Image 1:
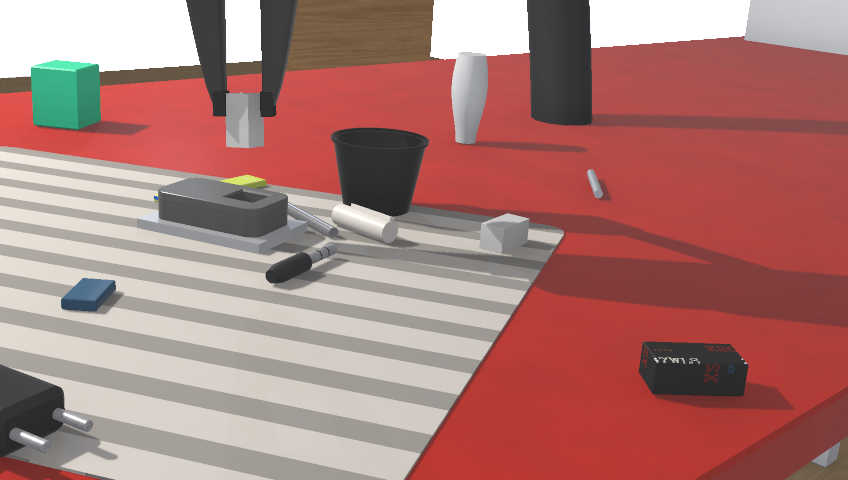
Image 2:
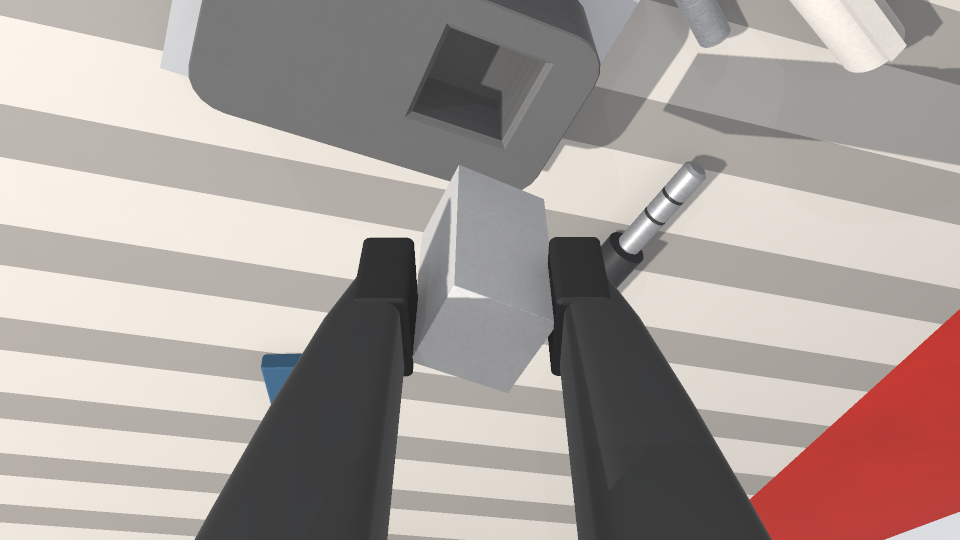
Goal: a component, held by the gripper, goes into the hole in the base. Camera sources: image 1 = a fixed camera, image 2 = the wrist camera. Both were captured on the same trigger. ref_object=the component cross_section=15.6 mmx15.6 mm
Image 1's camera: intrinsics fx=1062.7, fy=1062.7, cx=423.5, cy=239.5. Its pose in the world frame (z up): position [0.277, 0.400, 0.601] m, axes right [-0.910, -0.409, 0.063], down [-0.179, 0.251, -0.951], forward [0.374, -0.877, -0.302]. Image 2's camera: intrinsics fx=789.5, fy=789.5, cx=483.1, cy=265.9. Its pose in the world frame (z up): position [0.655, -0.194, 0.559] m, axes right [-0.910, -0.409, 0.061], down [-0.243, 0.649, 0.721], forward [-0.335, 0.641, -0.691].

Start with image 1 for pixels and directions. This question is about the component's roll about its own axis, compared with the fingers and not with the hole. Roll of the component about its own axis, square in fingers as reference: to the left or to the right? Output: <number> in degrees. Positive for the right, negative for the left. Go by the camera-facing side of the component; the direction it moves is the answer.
-25.5
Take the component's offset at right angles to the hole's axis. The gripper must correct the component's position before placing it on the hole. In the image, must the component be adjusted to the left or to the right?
To the right
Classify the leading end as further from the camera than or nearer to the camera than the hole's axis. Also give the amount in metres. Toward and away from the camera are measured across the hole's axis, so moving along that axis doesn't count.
0.0045 m nearer
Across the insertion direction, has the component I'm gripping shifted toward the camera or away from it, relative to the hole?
It has shifted toward the camera.
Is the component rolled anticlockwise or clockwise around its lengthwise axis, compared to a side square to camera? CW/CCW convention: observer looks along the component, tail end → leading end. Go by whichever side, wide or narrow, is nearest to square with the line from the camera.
Clockwise
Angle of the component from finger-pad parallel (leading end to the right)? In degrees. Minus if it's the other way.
0.0
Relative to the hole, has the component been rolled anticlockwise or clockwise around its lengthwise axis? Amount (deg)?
1.4 deg clockwise
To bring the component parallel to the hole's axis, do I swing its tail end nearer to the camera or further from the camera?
Nearer
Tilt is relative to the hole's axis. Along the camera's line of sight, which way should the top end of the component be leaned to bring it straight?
Toward the camera
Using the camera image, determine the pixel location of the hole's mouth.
(247, 195)
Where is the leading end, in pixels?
(245, 146)
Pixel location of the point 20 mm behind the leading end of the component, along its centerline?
(244, 112)
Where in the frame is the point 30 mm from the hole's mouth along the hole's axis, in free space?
(248, 146)
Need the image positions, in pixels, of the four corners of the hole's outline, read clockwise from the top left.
(224, 196), (243, 189), (270, 194), (252, 202)
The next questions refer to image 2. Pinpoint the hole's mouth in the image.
(477, 90)
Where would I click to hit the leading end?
(481, 217)
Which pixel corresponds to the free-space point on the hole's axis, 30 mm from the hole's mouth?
(488, 192)
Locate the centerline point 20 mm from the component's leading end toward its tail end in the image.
(482, 293)
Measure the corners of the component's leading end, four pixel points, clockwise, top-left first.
(459, 164), (544, 198), (502, 265), (421, 235)
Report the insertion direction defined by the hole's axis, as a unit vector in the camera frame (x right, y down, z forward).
[-0.06, -0.72, 0.69]
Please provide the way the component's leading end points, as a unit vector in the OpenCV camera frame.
[0.00, -0.62, 0.79]
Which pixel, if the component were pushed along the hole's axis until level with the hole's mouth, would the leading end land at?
(472, 111)
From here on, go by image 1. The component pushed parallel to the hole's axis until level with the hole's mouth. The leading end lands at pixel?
(244, 197)
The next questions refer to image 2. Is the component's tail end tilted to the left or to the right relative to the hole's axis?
Left
